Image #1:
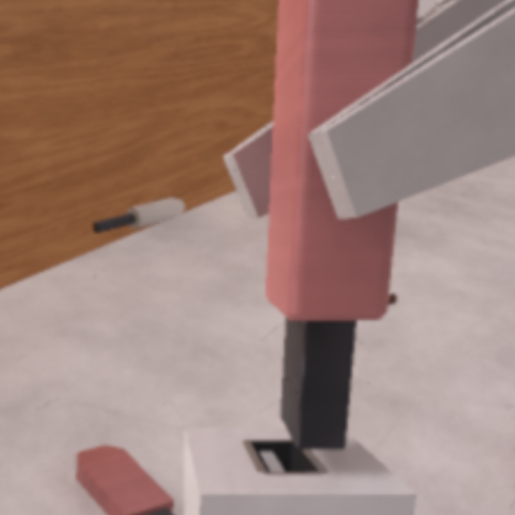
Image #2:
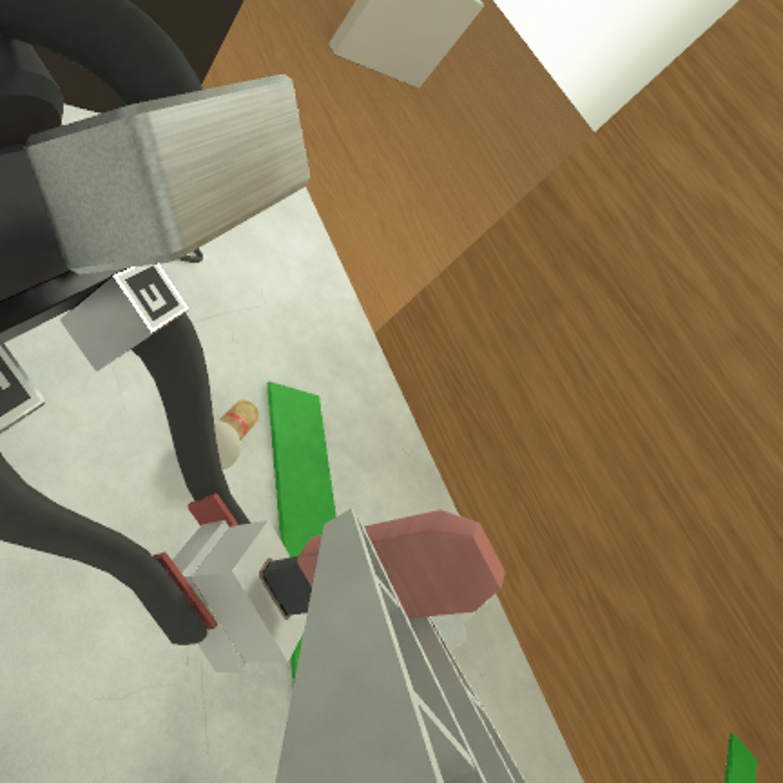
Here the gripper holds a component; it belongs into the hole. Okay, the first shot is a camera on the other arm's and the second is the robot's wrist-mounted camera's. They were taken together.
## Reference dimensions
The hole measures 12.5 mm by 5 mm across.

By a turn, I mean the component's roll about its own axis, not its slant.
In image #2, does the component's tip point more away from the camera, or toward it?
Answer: Away
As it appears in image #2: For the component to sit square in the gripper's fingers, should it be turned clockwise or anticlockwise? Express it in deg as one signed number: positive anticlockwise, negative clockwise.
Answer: 13
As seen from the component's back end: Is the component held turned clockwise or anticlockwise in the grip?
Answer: Clockwise
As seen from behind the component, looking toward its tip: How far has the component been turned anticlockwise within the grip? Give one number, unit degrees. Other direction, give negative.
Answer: -13
